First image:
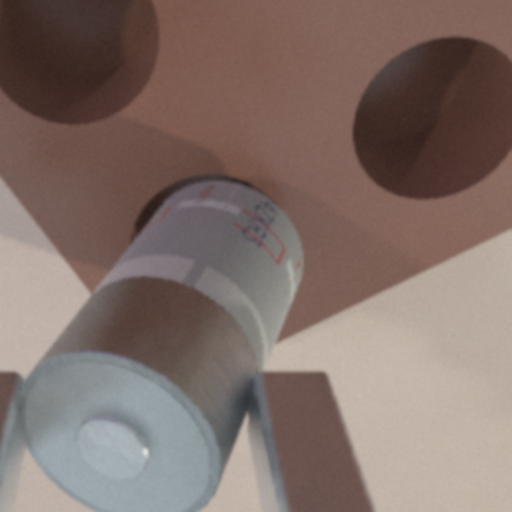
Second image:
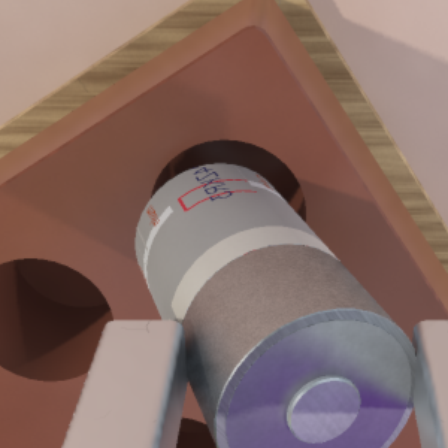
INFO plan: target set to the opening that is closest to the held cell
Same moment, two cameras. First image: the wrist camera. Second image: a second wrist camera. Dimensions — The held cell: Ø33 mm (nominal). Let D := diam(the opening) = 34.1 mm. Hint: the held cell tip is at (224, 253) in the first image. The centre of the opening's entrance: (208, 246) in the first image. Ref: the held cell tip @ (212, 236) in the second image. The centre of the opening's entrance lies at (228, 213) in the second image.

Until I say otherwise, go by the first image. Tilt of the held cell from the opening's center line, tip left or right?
Right
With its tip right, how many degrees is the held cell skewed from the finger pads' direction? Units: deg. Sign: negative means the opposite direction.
21
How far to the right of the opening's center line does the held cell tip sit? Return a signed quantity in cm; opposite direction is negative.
0.32
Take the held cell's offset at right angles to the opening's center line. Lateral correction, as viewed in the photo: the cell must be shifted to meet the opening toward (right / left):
Left
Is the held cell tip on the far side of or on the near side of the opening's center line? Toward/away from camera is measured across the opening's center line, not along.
Near side
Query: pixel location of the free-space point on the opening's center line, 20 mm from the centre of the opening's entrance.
(215, 295)
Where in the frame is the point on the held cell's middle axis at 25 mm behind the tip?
(188, 316)
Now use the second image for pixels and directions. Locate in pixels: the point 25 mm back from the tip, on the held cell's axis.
(248, 292)
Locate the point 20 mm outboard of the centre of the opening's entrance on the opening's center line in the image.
(220, 257)
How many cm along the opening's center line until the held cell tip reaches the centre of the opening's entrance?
0.69 cm
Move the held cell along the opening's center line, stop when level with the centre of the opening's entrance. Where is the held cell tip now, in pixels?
(215, 221)
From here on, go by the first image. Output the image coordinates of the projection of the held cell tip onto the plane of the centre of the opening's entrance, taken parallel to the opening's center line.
(221, 237)
